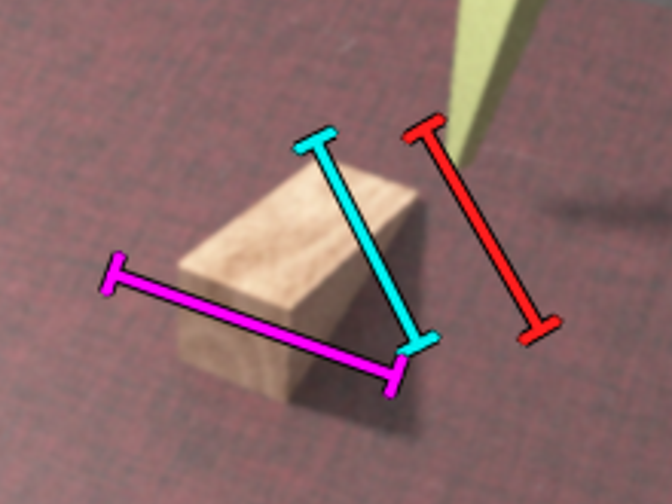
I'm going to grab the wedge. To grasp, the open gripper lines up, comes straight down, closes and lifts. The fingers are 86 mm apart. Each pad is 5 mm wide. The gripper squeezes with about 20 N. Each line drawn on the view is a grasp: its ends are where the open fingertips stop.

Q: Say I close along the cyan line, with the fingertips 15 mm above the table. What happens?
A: It slips out of the fingers as they lift.
